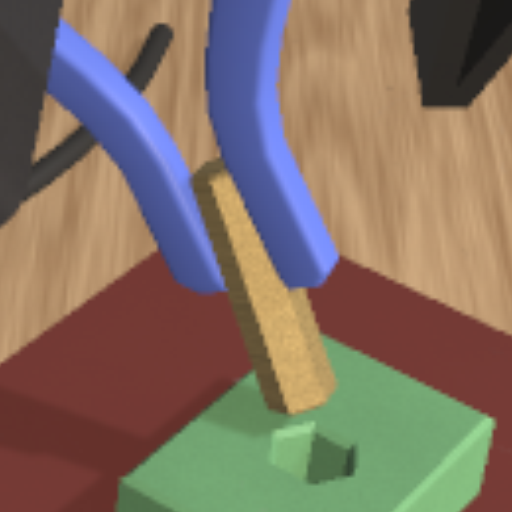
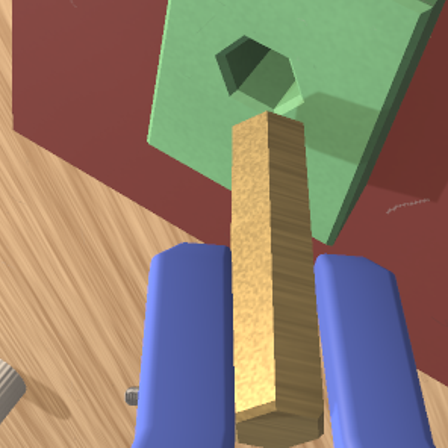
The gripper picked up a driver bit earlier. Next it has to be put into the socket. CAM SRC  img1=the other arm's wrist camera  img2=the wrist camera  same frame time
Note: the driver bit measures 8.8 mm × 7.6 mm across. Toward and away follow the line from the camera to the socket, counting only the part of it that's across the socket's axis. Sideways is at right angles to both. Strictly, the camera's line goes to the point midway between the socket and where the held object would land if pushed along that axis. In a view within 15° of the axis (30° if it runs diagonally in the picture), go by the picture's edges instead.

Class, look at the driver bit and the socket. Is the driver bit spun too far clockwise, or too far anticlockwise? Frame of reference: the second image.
clockwise
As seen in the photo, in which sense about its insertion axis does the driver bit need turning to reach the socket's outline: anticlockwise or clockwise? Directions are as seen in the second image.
anticlockwise
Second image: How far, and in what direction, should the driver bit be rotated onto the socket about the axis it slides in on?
17 degrees counterclockwise
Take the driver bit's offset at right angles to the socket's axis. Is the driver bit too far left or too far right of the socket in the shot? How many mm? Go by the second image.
Right, 4.6 mm
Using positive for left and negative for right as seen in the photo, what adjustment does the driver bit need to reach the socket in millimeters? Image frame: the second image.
+4.6 mm
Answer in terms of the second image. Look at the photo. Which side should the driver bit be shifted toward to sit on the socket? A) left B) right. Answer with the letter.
A
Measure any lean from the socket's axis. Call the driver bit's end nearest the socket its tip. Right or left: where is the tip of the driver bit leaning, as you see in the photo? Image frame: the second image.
left
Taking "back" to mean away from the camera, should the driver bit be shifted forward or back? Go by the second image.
forward
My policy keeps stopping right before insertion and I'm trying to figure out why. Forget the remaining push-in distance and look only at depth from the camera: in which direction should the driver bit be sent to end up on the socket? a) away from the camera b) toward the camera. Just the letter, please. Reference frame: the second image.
b
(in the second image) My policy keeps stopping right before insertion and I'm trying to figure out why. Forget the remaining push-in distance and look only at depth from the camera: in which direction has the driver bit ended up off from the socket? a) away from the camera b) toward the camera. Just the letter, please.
a
